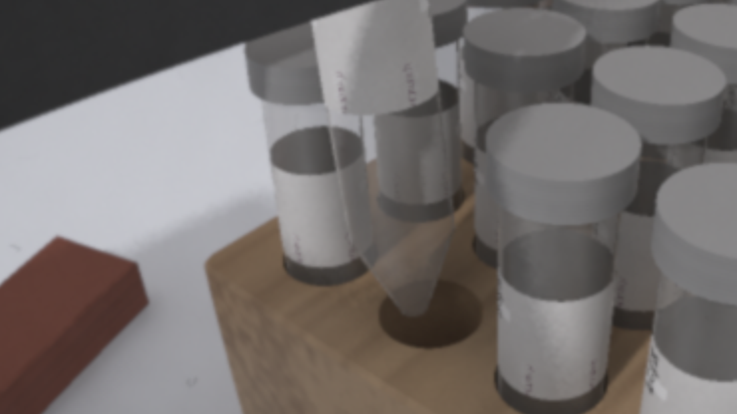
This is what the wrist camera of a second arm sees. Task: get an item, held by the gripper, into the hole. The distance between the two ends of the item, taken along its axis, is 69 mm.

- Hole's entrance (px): [430, 312]
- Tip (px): [414, 309]
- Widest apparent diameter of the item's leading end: 25 px
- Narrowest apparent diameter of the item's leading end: 14 px
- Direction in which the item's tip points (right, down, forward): [0.07, 0.89, 0.45]
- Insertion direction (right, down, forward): [-0.02, 0.85, 0.53]
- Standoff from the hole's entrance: 3.6 mm
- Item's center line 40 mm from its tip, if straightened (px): [398, 60]
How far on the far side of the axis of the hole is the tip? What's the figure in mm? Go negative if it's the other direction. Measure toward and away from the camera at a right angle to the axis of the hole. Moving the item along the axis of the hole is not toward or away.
-3.1
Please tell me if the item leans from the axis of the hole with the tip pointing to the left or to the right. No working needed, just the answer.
Right
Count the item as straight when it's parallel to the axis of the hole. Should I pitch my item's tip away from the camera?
Yes.
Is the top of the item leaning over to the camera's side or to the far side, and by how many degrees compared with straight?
To the far side, 6 degrees.
